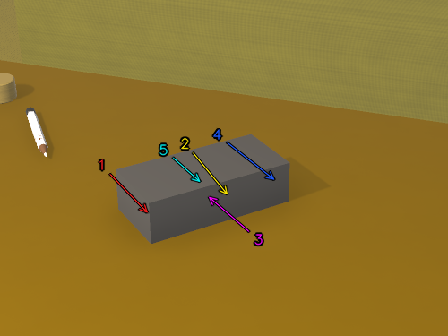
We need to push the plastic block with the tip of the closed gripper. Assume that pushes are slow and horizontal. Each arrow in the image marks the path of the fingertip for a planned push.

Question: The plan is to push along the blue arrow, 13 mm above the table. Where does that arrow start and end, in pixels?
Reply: From (227, 142) to (273, 179)

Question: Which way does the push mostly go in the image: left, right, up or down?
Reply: right

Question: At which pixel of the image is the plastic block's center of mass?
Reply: (203, 185)

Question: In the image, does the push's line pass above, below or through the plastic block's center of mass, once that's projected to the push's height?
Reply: Above it

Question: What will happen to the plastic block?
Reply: It slides, and turns clockwise by about 35° (seen from above).
